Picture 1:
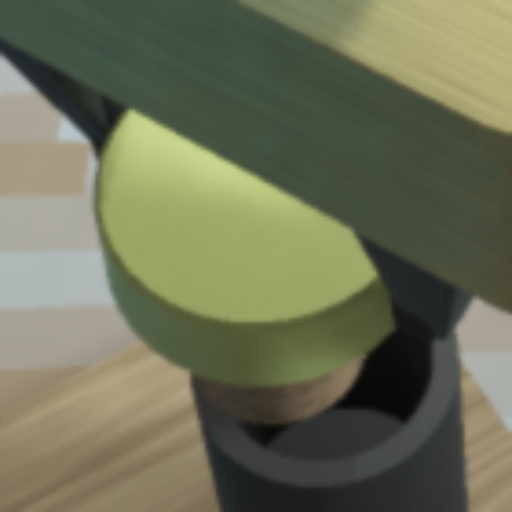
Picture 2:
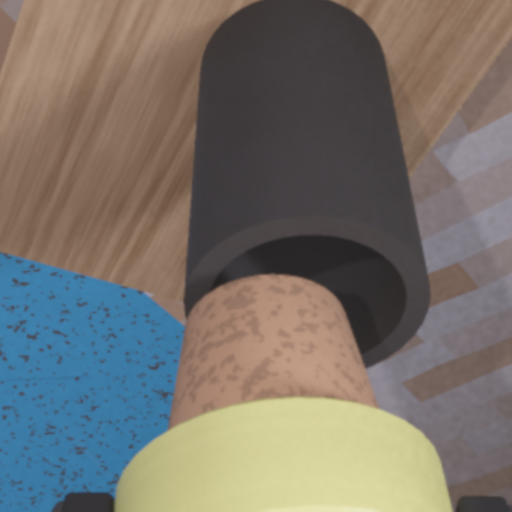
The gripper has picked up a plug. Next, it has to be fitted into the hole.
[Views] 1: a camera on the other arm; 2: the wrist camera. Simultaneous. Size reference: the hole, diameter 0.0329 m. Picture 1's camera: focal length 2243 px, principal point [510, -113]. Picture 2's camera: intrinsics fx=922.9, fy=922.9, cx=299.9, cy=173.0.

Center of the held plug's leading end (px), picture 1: [276, 342]
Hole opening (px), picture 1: [325, 362]
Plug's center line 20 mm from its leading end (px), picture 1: [270, 275]
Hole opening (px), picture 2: [307, 305]
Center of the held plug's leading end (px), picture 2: [266, 330]
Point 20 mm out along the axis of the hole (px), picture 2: [313, 407]
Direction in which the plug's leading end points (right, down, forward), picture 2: [-0.10, -0.65, 0.75]
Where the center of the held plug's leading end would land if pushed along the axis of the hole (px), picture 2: [265, 316]
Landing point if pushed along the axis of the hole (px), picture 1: [278, 352]
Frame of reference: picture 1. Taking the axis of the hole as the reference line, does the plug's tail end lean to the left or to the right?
Right
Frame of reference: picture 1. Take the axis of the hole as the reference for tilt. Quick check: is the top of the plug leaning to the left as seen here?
No.
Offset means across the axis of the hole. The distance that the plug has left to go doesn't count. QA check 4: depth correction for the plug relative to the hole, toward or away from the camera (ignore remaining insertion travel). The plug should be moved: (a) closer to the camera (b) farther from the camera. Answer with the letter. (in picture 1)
a
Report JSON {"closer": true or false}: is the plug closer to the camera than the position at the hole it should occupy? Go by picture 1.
{"closer": false}
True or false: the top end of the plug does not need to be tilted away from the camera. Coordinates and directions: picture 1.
False
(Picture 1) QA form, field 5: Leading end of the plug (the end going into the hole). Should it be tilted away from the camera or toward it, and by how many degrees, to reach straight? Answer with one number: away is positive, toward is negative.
-2.2°
